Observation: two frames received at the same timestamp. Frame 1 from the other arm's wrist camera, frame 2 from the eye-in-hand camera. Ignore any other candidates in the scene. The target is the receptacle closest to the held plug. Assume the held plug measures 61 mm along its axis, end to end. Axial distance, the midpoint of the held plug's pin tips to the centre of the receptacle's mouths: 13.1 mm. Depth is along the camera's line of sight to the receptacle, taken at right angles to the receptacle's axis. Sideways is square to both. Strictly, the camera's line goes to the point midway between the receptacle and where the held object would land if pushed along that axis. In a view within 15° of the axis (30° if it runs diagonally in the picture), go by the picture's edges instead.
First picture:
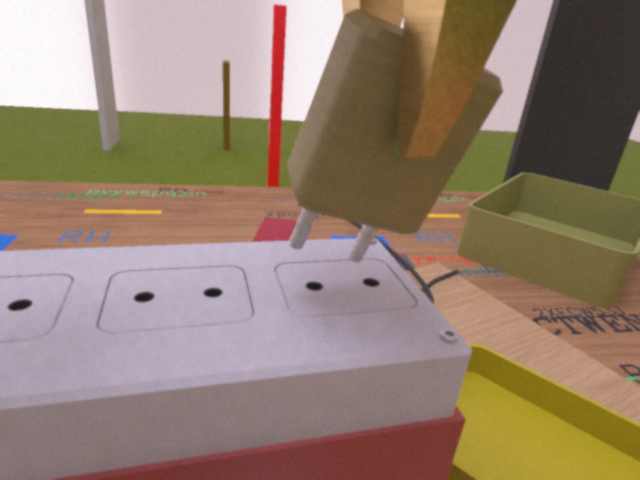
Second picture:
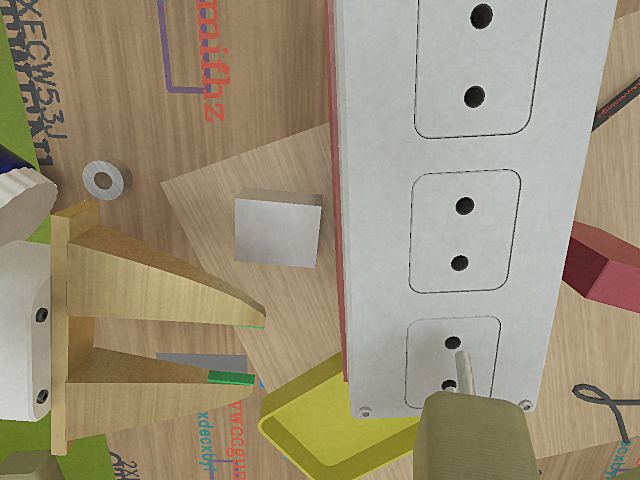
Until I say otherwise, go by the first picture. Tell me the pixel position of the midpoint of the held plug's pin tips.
(325, 252)
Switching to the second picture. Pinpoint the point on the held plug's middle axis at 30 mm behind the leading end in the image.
(467, 472)
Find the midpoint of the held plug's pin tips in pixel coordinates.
(456, 372)
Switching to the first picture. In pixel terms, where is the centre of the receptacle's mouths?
(343, 284)
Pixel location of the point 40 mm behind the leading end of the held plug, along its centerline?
(385, 128)
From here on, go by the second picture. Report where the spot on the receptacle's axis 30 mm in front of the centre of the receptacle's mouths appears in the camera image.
(483, 435)
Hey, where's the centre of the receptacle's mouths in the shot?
(450, 364)
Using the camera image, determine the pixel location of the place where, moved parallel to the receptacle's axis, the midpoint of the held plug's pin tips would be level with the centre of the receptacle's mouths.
(444, 346)
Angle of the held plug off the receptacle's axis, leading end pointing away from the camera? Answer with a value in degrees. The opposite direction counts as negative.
-9
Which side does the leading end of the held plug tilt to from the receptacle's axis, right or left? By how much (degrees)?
right, 16°
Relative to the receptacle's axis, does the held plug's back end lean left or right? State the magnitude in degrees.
left, 16°
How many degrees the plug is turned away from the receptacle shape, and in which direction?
3° clockwise
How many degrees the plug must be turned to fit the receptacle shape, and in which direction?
3° counterclockwise
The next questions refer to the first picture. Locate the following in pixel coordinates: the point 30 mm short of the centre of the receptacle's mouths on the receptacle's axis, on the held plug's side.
(354, 194)
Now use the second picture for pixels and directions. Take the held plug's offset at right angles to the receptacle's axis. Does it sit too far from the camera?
No.
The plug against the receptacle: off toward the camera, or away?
toward the camera
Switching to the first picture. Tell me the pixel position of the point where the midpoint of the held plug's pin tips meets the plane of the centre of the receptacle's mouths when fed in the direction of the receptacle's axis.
(321, 290)
